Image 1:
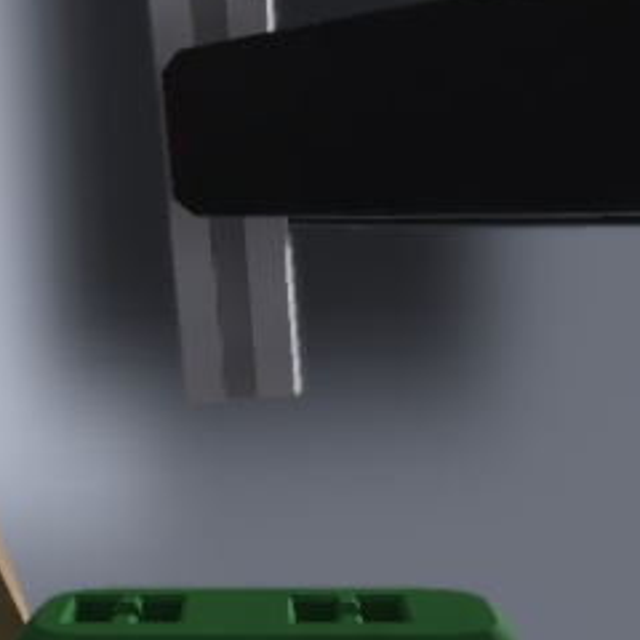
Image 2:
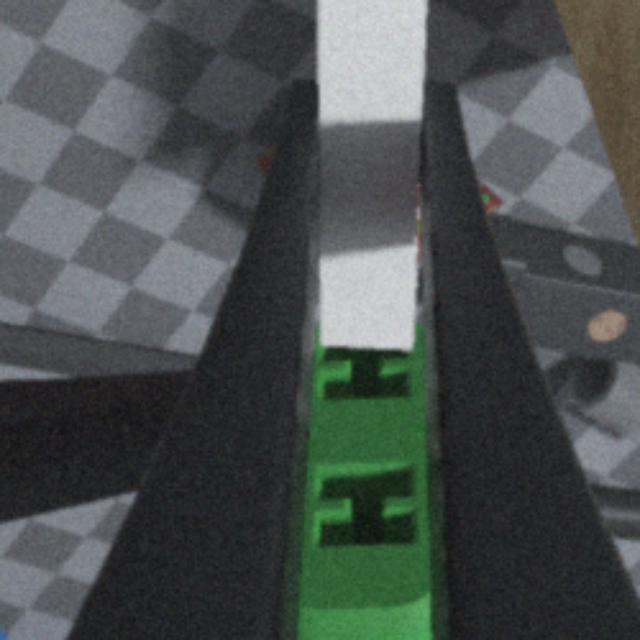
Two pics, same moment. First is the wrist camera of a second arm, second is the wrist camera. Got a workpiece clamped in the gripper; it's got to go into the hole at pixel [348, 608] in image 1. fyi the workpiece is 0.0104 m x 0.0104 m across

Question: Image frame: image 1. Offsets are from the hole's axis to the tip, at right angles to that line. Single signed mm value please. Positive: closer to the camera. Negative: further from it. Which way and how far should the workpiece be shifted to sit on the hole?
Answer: 1.3
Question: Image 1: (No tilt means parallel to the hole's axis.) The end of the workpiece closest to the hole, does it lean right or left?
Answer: It leans right.
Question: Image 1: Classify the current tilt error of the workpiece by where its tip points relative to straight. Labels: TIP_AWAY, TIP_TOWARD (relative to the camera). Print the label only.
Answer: TIP_TOWARD
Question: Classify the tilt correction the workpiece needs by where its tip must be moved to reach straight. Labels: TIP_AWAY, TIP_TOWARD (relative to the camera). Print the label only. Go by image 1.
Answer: TIP_AWAY
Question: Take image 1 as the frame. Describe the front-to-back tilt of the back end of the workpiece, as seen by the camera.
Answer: Leaning away from the camera
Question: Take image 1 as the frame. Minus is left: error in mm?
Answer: -10.4 mm
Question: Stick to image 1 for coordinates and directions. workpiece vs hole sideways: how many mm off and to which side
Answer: 10.4 mm, left
